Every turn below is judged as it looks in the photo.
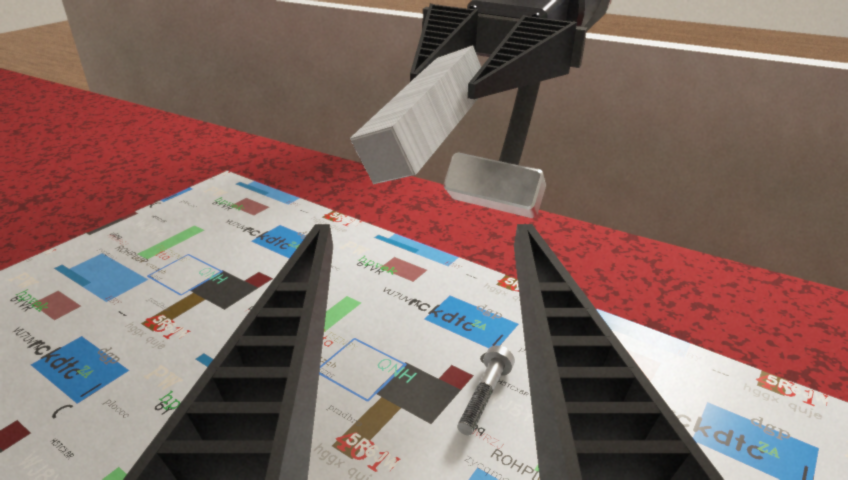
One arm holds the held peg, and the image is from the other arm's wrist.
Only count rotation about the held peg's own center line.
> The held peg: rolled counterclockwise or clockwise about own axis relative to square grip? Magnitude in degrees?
counterclockwise, 26 degrees
